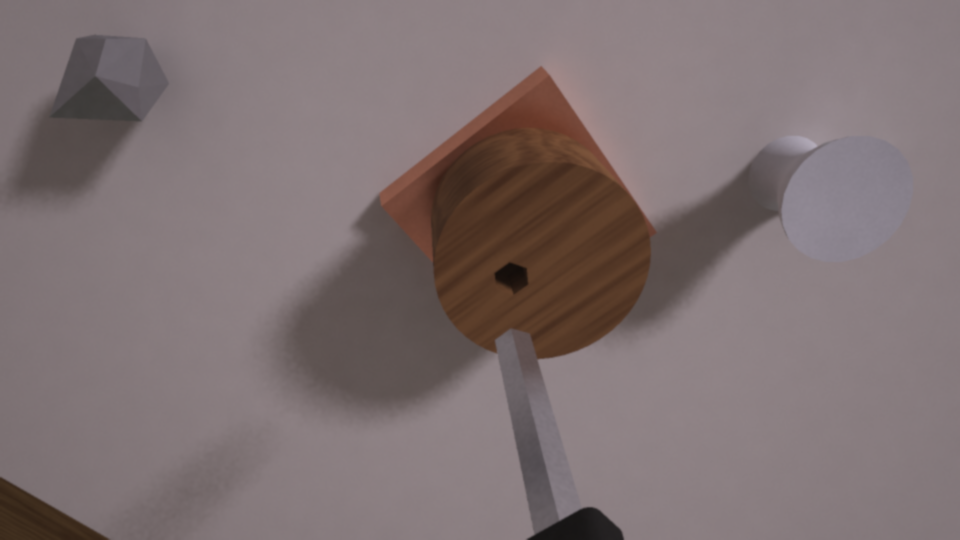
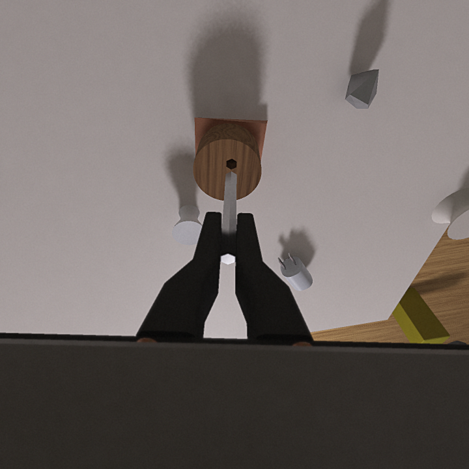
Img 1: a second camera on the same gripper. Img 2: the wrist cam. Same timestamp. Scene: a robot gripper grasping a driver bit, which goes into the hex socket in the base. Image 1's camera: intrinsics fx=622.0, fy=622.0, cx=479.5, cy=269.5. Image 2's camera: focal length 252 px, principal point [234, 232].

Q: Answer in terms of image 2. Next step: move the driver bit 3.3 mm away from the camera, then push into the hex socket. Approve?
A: Not yet. Turn the driver bit 2.4° clockwise, as seen from its rear end. Then make that move, and guide it straight in.
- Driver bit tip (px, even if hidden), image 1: [513, 343]
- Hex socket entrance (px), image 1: [511, 278]
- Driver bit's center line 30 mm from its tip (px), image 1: [542, 459]
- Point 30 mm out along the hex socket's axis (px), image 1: [534, 358]
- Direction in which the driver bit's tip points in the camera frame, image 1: [-0.09, -0.45, 0.89]
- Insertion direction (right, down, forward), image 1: [-0.09, -0.45, 0.89]
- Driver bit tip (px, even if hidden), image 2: [231, 176]
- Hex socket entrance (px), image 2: [231, 164]
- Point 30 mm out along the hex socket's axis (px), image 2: [230, 188]
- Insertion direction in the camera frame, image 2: [0.01, -0.68, 0.74]
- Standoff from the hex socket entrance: 22.0 mm
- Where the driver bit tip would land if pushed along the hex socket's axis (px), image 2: [231, 159]
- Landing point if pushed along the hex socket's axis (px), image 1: [499, 287]
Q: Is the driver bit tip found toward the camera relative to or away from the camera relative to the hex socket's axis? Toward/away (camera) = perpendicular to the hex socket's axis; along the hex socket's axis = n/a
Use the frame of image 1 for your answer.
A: Away
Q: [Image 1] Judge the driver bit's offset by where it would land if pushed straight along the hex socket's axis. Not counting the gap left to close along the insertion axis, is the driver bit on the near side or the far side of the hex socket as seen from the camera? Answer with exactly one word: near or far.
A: far
